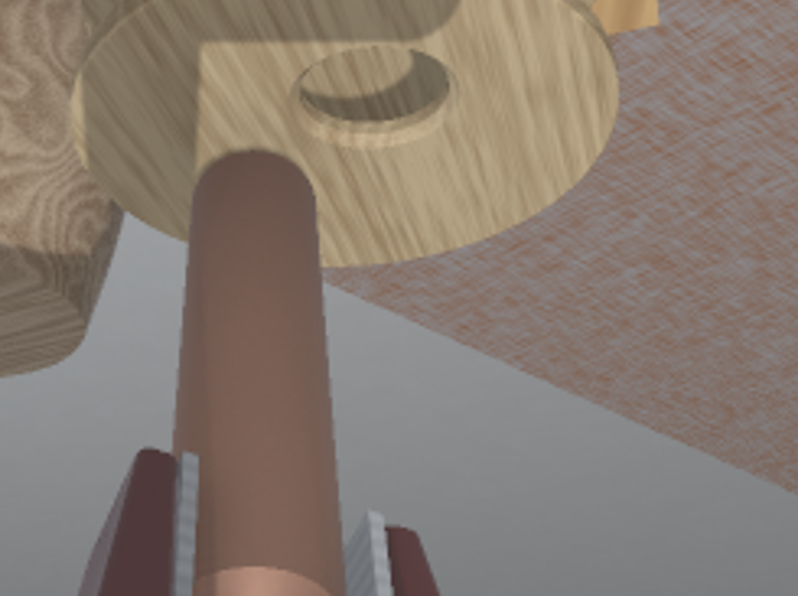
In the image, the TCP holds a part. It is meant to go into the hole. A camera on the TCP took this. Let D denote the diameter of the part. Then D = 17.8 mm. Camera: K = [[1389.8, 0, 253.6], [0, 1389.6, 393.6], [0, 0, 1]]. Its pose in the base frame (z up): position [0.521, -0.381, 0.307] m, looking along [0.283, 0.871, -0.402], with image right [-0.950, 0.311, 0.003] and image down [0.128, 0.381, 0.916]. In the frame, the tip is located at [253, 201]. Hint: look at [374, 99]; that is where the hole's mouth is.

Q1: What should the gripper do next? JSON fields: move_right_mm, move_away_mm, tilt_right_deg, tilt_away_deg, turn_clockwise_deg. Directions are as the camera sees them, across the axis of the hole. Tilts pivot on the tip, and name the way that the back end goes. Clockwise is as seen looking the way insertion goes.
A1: {"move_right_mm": 16.9, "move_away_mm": -16.6, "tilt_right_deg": -1, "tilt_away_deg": 31, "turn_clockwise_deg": 0}
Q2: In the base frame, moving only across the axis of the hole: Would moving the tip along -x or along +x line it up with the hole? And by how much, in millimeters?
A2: 20.7 mm -x
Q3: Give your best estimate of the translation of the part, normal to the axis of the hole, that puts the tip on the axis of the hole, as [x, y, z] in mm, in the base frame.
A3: [-20.7, -11.6, 0.0]
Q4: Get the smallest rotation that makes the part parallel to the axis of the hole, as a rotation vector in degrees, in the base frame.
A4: [-30, 10, 0]
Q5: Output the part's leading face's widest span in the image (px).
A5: 96
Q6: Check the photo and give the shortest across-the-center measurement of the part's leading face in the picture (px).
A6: 85
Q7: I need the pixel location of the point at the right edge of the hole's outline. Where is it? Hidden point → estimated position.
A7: [449, 97]
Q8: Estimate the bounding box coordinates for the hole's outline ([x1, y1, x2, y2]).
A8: [299, 53, 449, 142]
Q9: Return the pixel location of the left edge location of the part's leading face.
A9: [206, 203]
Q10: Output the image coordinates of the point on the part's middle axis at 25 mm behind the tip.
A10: [253, 291]
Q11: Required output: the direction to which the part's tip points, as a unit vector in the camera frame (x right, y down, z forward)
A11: [0.00, -0.58, 0.82]
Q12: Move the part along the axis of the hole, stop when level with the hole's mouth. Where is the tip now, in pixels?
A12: [253, 172]
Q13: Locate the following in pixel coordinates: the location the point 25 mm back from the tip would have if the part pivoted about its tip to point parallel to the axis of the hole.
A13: [254, 359]
